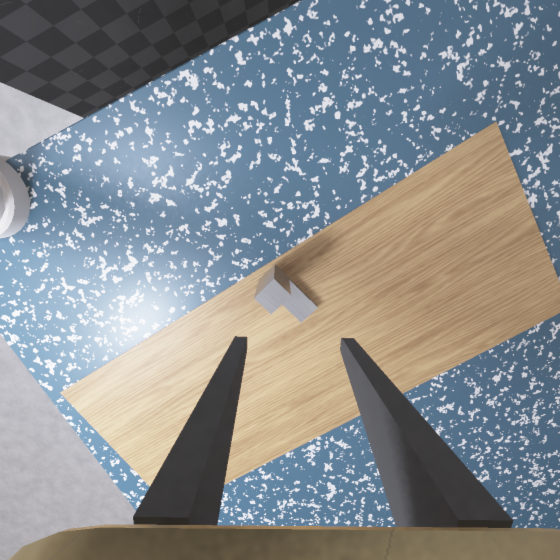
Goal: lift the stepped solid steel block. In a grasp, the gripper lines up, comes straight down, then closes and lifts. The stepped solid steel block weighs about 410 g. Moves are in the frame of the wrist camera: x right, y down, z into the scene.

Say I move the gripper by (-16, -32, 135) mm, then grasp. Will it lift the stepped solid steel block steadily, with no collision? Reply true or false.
true

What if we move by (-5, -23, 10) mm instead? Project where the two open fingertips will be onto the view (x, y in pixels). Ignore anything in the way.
(241, 301) and (329, 302)

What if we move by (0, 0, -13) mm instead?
(244, 347) and (345, 348)

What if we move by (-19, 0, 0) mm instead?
(215, 342) and (308, 343)
